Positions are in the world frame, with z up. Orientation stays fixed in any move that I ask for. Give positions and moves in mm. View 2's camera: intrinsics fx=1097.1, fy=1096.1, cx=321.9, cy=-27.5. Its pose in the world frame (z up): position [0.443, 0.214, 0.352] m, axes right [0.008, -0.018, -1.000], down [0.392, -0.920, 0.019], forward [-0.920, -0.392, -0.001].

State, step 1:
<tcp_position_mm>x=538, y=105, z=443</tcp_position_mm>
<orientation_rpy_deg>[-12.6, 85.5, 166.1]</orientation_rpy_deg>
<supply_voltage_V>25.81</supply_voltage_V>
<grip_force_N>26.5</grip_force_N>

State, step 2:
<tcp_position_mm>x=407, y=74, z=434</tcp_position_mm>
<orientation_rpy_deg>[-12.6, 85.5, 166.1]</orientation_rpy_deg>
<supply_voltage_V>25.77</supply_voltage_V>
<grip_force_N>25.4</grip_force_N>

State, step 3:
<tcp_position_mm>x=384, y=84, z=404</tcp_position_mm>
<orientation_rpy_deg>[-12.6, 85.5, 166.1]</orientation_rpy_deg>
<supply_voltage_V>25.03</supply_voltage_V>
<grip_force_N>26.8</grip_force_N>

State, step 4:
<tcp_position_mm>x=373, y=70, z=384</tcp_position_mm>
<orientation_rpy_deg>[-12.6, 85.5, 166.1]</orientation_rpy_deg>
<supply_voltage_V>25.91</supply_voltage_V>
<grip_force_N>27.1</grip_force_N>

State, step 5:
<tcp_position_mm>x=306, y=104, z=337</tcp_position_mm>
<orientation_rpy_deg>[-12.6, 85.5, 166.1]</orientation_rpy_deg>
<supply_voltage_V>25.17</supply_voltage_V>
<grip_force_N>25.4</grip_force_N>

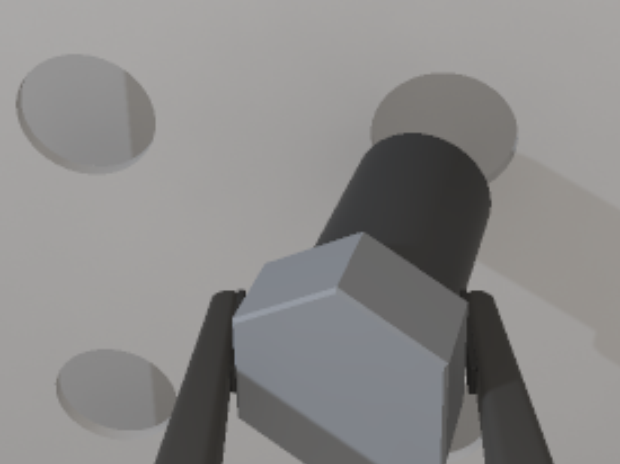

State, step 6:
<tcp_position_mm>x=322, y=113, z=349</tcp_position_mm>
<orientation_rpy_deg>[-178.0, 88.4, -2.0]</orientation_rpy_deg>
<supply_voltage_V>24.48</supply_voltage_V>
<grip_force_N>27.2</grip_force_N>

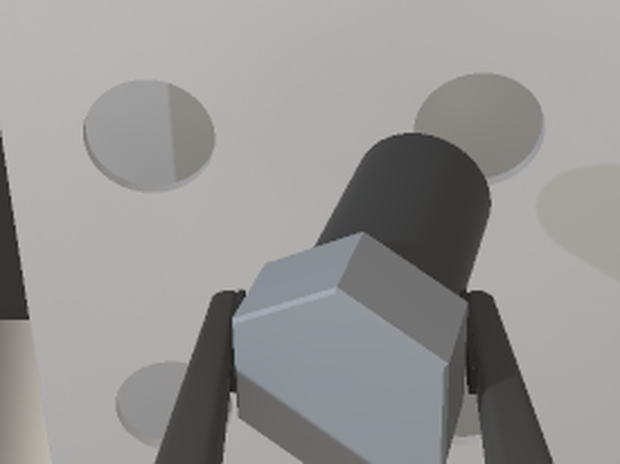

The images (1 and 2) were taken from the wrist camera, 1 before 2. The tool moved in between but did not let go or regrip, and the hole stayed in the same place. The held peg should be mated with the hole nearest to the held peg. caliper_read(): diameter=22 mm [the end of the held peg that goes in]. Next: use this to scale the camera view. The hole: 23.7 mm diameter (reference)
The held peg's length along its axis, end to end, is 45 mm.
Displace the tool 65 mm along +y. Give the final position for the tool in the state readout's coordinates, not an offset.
x=322, y=178, z=349

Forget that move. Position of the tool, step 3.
x=384, y=84, z=404

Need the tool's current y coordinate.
113 mm

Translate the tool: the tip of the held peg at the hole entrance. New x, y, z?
x=298, y=110, z=336
